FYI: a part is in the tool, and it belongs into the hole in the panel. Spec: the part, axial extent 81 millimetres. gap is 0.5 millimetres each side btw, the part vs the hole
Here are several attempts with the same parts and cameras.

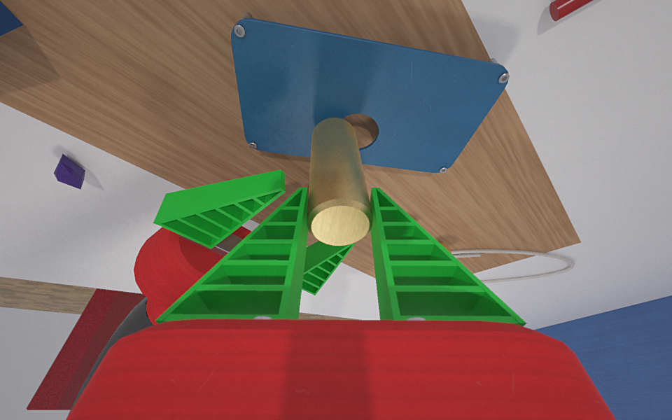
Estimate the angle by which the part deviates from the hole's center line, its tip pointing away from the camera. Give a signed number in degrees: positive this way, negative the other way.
+9

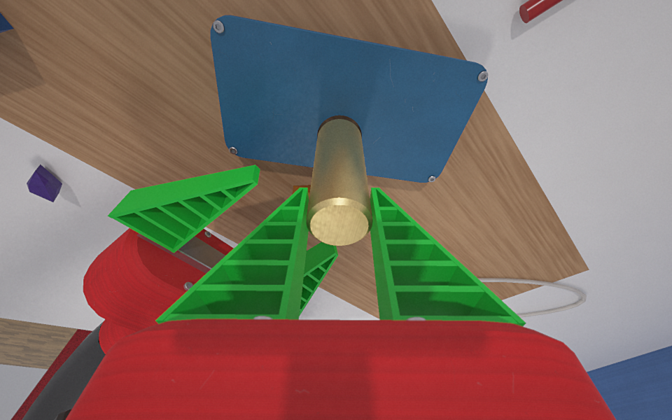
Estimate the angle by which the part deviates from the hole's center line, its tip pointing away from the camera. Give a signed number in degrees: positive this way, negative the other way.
0

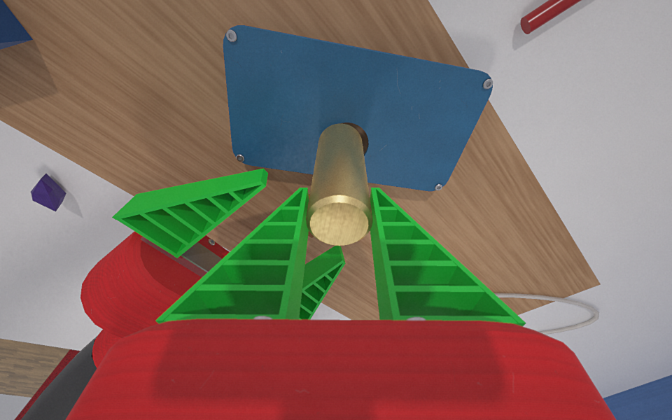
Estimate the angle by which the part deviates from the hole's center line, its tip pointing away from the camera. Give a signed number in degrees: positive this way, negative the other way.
-2

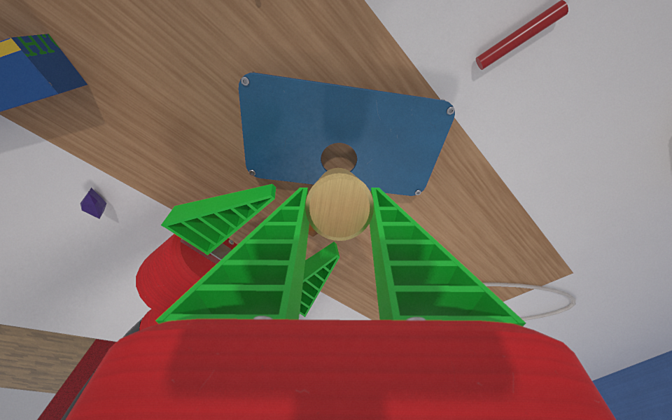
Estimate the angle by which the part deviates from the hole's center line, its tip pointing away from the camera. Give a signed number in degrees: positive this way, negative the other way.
+27
